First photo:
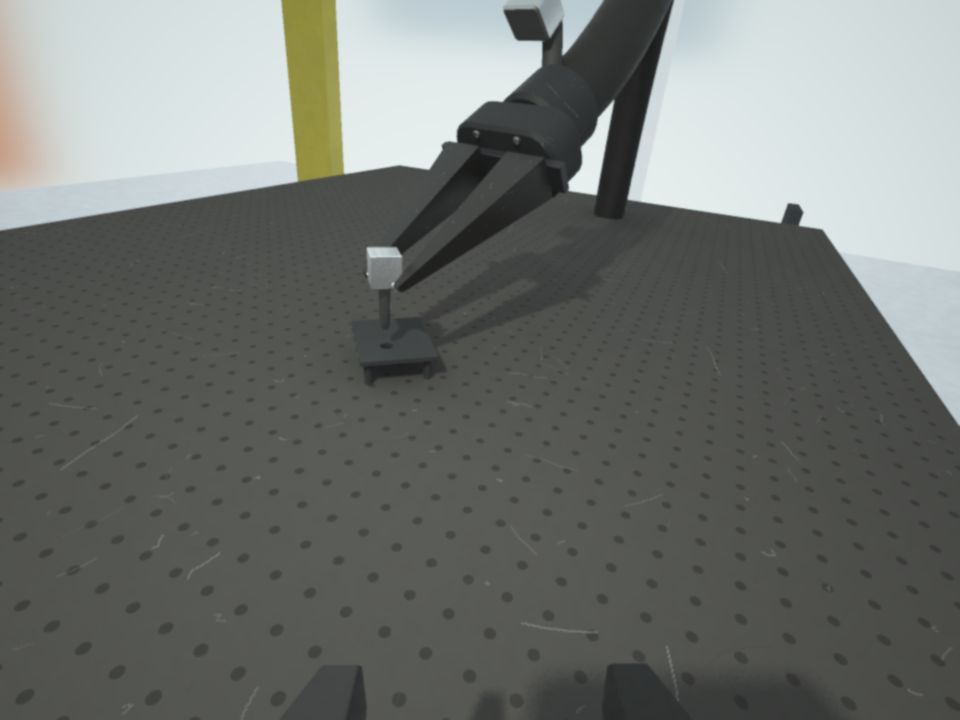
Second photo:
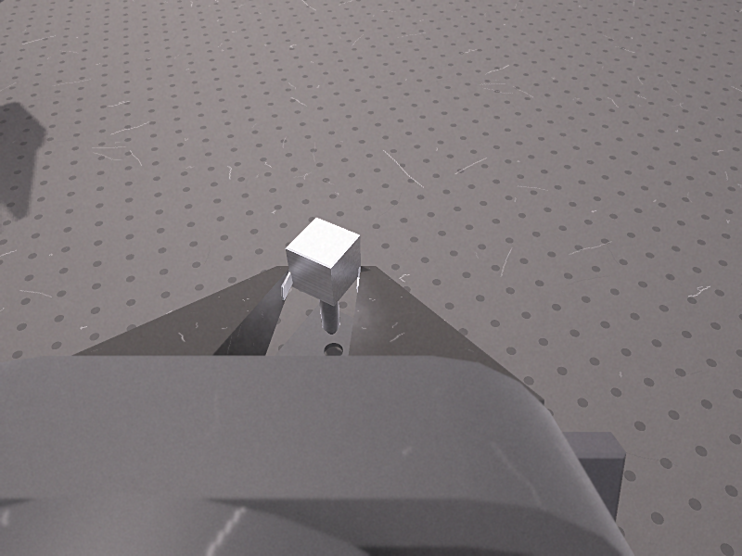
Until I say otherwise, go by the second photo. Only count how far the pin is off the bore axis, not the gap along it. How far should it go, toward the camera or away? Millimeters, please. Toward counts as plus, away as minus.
+0.8 mm
